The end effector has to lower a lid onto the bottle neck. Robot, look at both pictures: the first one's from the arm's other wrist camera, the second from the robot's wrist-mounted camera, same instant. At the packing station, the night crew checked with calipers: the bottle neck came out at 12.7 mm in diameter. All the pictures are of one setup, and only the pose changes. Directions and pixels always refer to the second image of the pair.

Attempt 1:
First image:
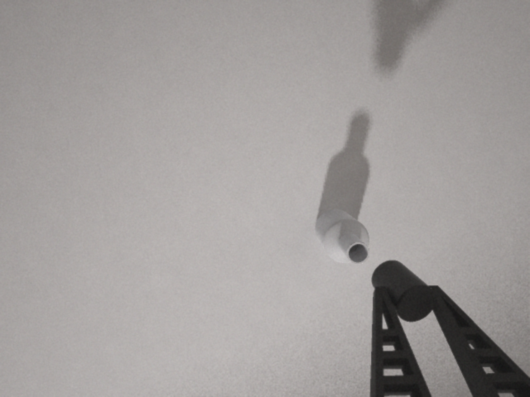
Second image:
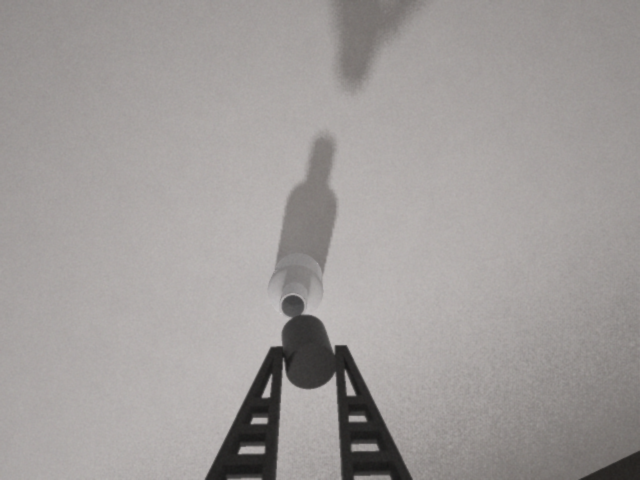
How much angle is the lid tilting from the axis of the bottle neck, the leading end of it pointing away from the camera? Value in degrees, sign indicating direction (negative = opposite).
-7

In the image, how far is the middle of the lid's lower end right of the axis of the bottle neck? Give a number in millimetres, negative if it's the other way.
+6

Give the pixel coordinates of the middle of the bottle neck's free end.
(292, 306)

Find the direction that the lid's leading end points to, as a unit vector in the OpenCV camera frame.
[-0.16, -0.28, 0.95]

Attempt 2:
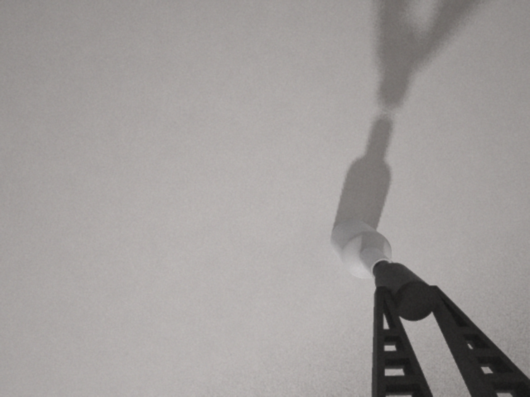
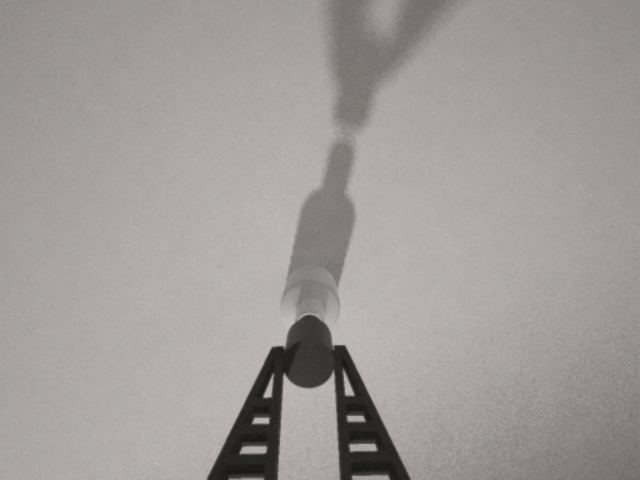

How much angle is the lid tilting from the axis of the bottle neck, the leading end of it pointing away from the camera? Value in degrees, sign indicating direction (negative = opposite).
0

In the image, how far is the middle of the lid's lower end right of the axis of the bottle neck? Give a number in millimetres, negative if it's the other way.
0

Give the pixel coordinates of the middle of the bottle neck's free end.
(309, 326)

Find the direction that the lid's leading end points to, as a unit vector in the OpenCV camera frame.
[-0.02, -0.15, 0.99]

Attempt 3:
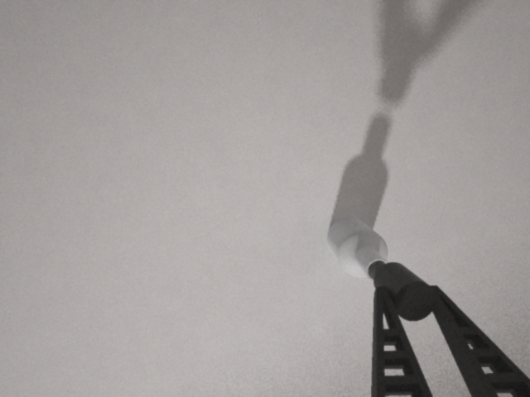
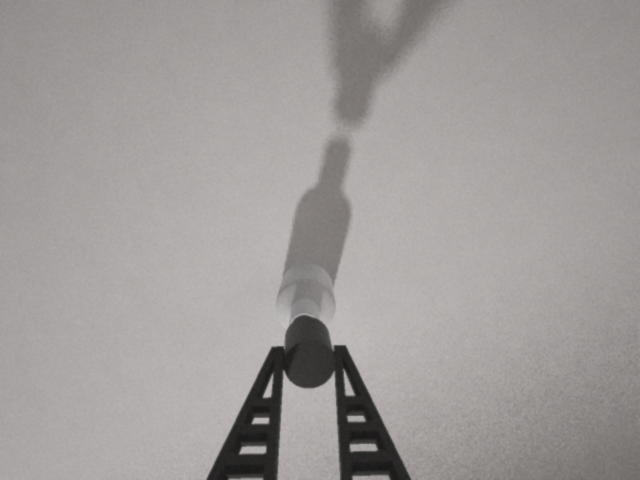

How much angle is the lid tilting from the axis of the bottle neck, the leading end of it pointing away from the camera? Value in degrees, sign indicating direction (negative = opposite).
0

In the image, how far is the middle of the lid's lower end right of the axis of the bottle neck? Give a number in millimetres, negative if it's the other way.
+1

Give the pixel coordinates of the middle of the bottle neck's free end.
(304, 327)

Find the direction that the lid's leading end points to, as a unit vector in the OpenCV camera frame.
[-0.07, -0.17, 0.98]

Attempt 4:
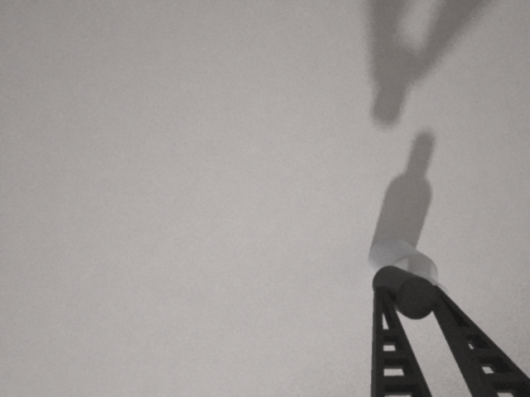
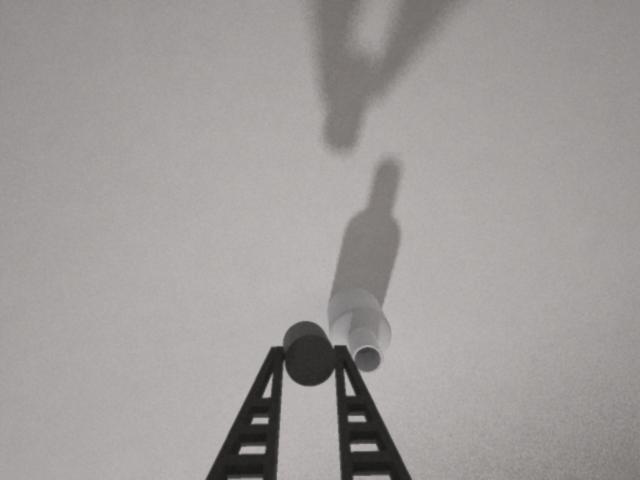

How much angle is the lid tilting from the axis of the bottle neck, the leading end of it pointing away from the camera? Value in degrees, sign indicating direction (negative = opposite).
+7

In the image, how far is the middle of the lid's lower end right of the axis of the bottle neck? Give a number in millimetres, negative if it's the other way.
-23

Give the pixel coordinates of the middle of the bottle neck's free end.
(367, 359)

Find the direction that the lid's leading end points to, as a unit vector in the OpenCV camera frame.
[-0.12, -0.01, 0.99]

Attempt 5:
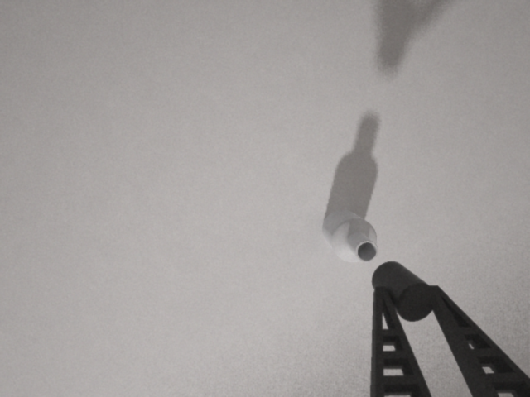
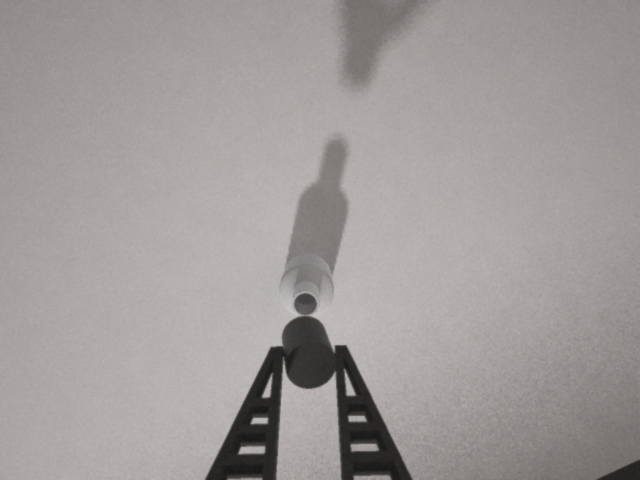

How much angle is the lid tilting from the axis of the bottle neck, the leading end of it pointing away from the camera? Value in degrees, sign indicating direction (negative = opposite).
-4

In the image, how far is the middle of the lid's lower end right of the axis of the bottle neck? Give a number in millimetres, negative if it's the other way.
0

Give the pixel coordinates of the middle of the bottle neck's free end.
(305, 304)

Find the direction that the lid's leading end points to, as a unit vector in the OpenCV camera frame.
[-0.15, -0.22, 0.96]
